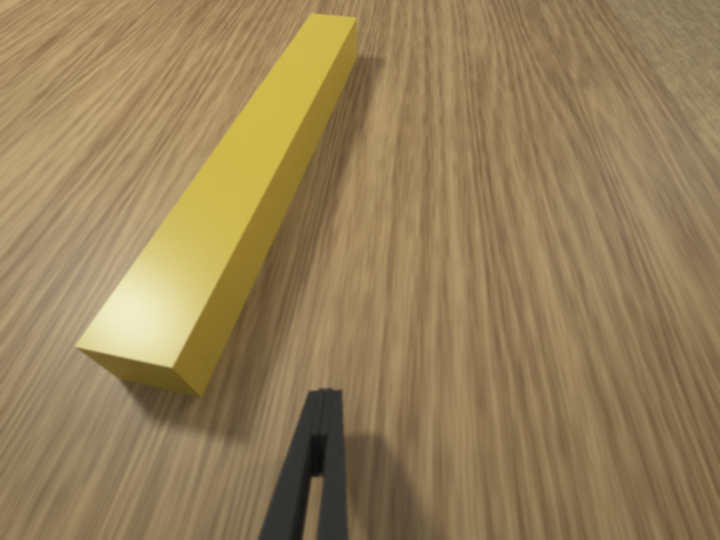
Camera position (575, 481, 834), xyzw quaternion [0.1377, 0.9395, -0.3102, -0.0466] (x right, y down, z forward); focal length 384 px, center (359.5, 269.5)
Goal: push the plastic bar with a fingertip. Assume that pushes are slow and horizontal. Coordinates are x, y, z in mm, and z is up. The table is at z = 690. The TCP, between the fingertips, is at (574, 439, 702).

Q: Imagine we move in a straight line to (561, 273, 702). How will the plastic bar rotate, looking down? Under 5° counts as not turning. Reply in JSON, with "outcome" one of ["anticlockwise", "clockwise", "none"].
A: {"outcome": "none"}
